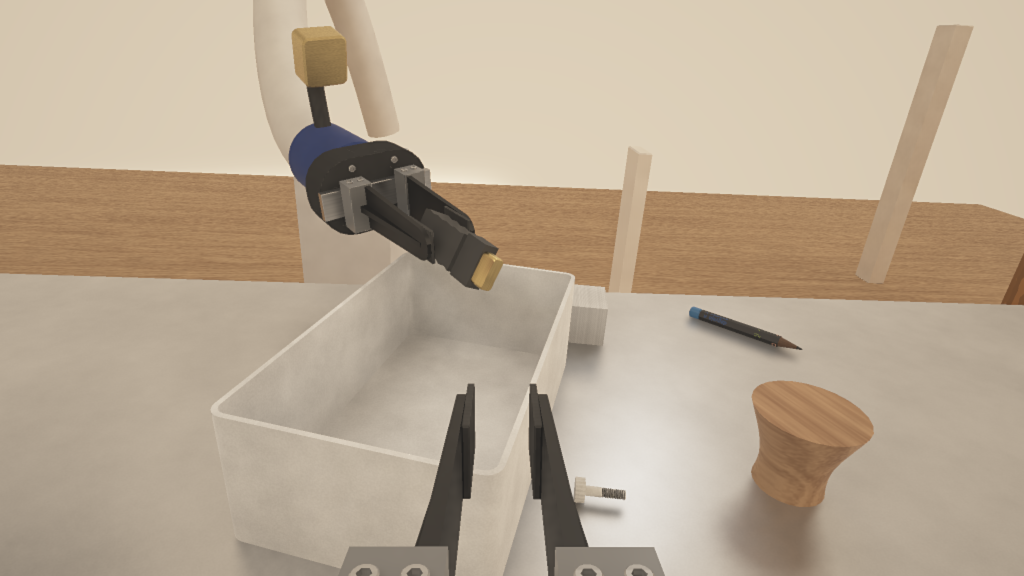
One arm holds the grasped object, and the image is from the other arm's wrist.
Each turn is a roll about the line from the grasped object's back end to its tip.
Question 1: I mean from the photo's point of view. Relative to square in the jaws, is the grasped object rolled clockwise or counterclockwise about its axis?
Clockwise
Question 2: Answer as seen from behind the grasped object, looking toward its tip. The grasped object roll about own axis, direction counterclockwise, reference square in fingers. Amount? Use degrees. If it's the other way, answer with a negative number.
31
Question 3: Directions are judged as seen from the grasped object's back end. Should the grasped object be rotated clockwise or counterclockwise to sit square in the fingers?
Clockwise
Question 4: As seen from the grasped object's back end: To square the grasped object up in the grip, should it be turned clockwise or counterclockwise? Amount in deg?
Clockwise, 31 deg
